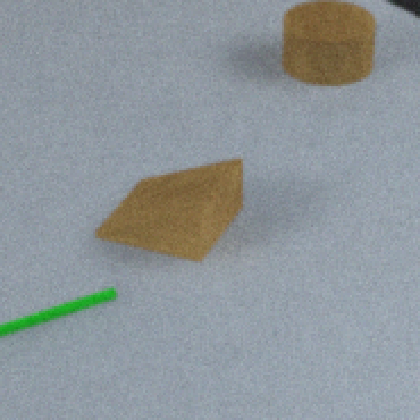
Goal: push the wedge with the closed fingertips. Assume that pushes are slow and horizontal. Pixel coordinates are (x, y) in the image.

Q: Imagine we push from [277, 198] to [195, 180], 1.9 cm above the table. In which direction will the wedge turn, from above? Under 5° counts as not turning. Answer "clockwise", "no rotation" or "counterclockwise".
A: counterclockwise
